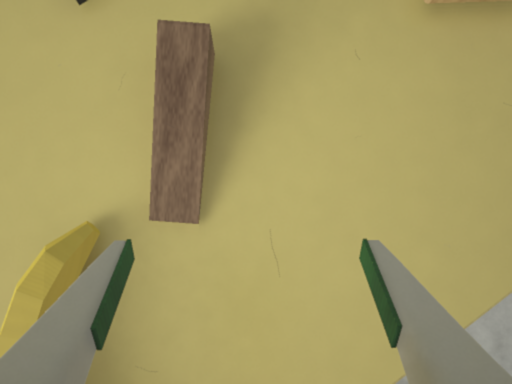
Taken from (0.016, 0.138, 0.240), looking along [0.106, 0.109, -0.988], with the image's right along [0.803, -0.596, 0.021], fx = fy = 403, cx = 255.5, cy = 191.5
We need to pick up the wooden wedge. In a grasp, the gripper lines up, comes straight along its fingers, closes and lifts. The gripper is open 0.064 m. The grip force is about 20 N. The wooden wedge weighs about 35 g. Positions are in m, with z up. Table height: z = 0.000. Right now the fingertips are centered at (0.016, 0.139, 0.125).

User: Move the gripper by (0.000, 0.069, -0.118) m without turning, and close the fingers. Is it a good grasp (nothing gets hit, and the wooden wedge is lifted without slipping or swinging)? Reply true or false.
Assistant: true

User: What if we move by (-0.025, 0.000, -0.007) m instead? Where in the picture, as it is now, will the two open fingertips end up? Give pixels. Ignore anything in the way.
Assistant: (67, 301) and (287, 300)

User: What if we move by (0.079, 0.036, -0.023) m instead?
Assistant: (275, 39) and (447, 41)
